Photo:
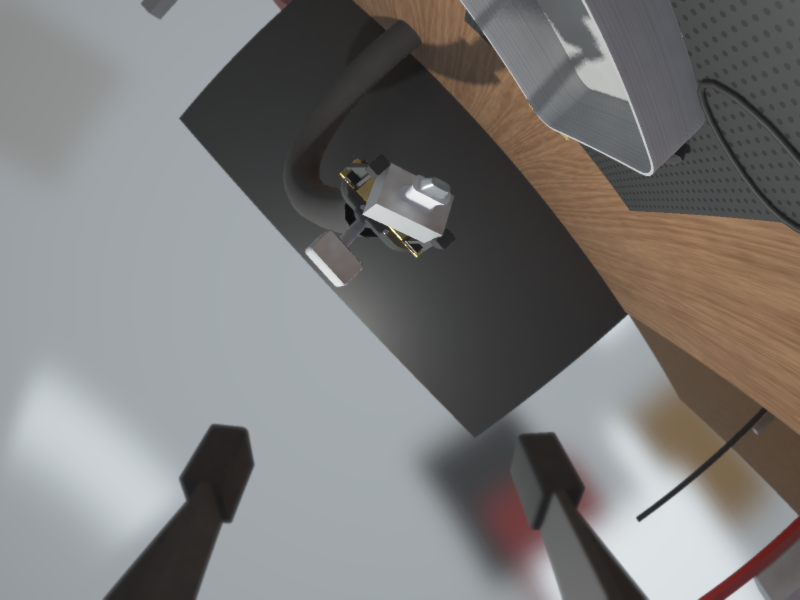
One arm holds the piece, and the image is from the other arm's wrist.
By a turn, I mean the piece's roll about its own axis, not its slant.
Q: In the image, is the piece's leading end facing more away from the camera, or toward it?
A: Toward
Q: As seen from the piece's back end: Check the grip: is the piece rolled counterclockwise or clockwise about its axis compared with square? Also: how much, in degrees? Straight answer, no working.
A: Clockwise, 24°
